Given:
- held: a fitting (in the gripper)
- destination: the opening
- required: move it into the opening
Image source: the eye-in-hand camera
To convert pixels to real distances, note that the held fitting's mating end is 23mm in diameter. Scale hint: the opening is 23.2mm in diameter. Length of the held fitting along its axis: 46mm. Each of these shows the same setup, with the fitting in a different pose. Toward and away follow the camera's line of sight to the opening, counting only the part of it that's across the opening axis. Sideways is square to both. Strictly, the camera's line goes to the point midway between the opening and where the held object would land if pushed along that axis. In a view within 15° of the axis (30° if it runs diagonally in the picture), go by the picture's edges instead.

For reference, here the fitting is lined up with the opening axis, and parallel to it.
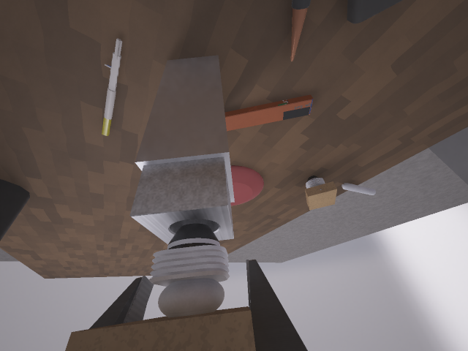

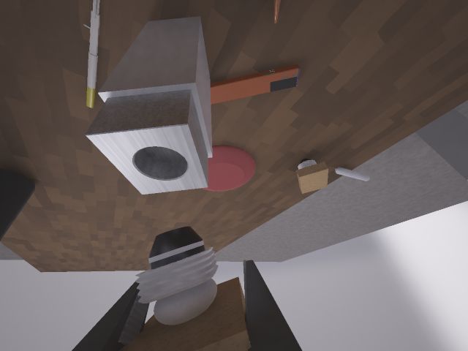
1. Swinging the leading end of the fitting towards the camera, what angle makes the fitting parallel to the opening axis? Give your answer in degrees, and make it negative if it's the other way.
-12
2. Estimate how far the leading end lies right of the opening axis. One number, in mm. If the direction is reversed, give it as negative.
9.2

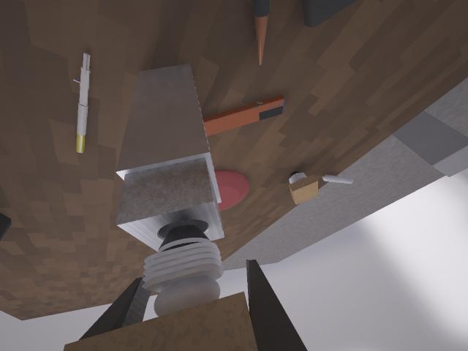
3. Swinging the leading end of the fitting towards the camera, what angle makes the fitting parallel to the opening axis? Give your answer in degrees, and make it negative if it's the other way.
0
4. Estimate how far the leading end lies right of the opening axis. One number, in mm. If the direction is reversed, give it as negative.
-0.1

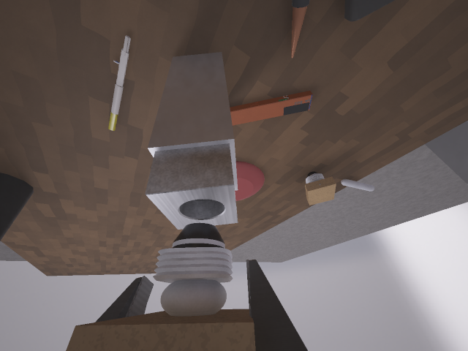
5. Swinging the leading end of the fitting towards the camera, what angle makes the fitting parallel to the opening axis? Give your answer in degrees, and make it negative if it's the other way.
-2
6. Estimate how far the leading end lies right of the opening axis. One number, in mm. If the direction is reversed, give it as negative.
-0.7

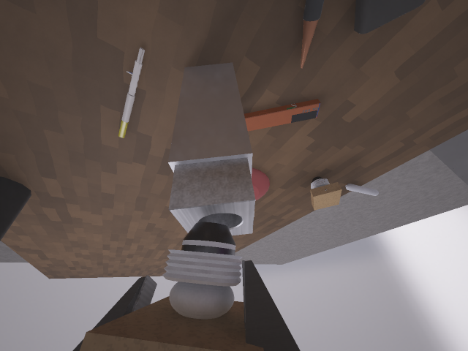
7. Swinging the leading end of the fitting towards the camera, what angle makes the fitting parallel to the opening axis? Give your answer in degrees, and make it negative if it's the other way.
-11
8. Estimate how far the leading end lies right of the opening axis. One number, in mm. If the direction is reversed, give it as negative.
-4.3

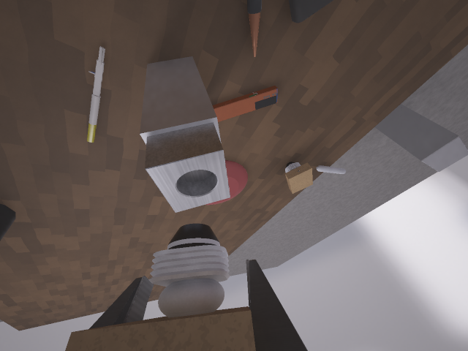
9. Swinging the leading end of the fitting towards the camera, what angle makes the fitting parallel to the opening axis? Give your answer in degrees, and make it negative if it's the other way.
-5
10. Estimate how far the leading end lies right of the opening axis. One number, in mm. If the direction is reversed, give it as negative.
-5.1

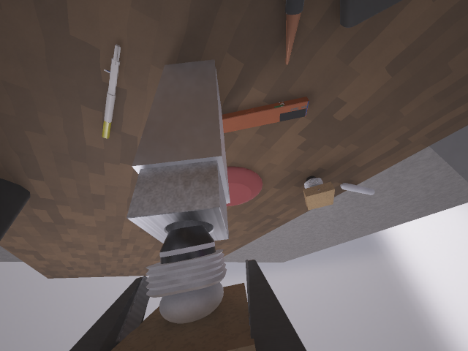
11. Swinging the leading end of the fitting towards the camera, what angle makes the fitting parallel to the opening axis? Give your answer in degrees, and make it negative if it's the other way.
-16
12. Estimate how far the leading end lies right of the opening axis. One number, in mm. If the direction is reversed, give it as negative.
-1.6

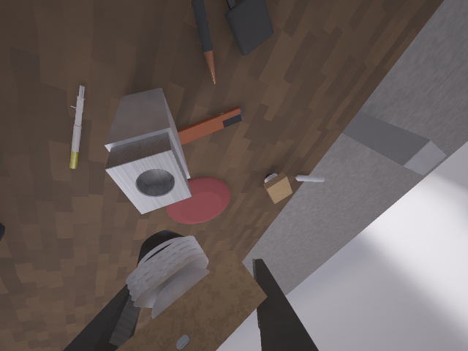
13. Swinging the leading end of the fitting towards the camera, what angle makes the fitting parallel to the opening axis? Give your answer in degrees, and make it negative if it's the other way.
-5
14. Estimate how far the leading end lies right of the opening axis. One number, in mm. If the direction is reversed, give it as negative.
-0.9
